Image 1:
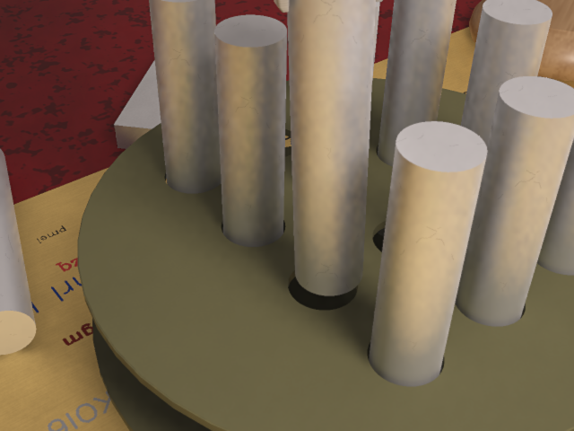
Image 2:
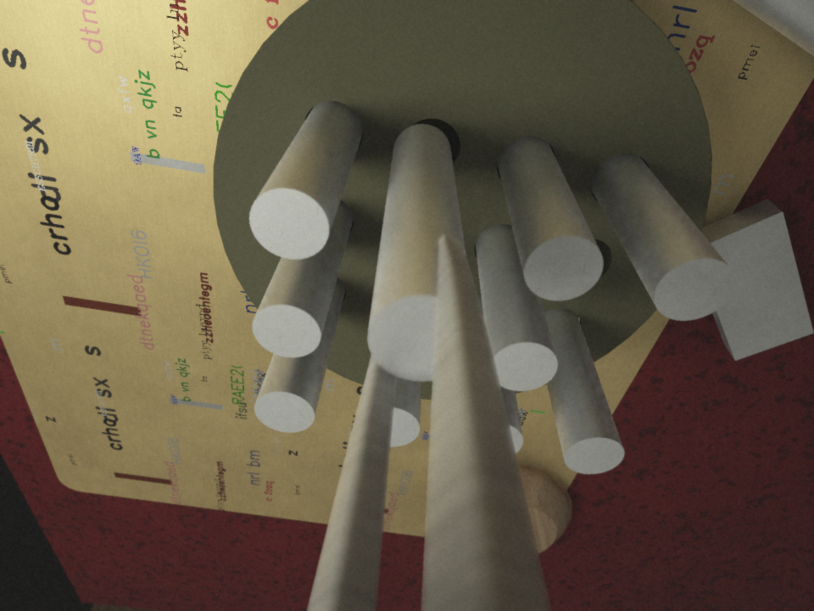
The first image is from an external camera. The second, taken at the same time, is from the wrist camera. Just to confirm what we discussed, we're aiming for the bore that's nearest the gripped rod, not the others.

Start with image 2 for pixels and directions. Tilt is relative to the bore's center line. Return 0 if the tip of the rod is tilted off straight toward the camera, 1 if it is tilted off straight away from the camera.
1
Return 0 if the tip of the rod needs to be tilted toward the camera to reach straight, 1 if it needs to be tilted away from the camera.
0
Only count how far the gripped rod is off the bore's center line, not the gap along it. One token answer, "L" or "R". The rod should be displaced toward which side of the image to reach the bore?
R
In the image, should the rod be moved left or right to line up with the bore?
Right
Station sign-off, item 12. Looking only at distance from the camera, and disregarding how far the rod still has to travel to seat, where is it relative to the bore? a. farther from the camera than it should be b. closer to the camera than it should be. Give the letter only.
b
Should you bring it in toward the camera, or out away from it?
Out away from it
